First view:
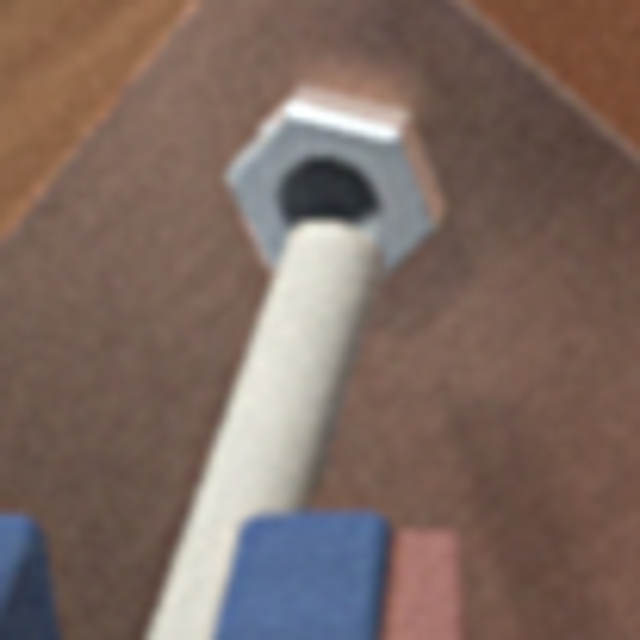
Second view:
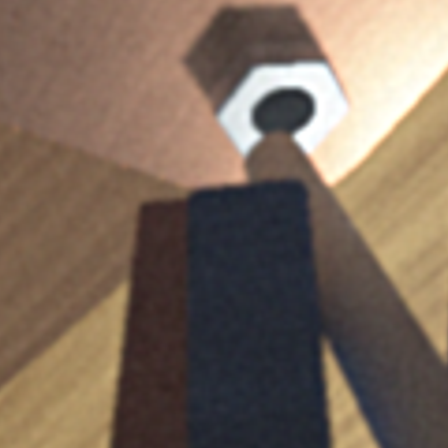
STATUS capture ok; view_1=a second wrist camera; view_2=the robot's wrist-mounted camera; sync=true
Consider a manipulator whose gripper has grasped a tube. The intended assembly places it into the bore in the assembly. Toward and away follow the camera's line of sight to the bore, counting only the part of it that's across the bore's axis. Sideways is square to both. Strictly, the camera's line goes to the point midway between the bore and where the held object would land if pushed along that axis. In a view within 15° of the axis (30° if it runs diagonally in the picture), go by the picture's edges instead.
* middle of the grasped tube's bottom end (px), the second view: (275, 163)
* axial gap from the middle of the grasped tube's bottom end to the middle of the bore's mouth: 7.3 mm
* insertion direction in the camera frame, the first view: [0.16, -0.45, 0.88]
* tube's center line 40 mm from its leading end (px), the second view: (388, 362)
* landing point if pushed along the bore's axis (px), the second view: (260, 117)
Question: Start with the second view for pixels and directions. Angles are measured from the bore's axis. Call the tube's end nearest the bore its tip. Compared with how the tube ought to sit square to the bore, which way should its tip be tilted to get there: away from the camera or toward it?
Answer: Toward it
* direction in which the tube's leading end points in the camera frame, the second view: [-0.19, -0.40, 0.89]
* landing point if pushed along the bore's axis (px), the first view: (364, 207)
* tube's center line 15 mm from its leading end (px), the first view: (277, 440)
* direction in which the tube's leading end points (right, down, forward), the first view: [0.18, -0.75, 0.63]
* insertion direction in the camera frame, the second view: [-0.21, -0.72, 0.66]
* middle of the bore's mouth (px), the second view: (283, 112)
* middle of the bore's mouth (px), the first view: (329, 204)
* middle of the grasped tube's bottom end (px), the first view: (337, 255)
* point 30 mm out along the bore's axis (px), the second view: (358, 327)
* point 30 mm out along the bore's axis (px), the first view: (186, 438)
